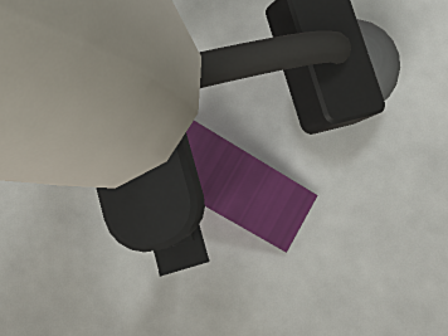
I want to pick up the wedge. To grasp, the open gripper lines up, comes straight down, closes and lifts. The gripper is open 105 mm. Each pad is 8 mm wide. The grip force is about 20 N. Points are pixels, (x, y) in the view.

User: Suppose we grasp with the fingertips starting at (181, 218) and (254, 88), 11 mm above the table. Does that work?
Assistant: Yes.
